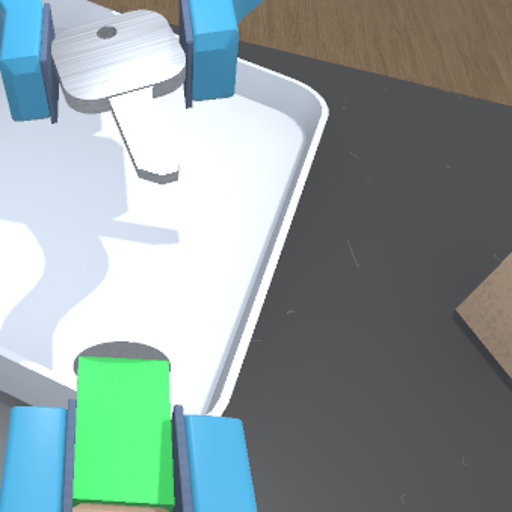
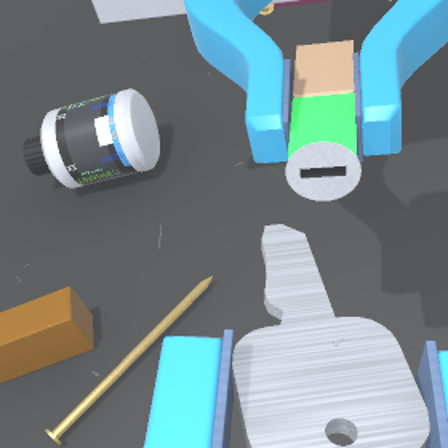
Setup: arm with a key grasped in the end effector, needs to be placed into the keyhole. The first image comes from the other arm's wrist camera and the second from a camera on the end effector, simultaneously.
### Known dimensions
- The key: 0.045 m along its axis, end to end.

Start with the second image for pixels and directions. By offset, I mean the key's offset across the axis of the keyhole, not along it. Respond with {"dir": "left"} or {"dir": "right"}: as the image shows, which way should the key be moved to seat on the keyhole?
{"dir": "right"}
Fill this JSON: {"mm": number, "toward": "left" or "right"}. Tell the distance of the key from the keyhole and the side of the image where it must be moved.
{"mm": 8.3, "toward": "right"}
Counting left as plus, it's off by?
8.3 mm
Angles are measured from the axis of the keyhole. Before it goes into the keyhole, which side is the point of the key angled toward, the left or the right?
It's angled toward the left.
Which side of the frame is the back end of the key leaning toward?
Right
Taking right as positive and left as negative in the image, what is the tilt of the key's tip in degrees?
-15°
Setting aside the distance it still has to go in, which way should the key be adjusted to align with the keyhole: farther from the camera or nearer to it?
Farther
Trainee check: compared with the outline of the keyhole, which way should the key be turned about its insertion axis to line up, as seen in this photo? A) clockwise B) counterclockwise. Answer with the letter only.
B
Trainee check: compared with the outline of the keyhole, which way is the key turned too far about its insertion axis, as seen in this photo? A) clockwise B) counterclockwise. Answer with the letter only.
A
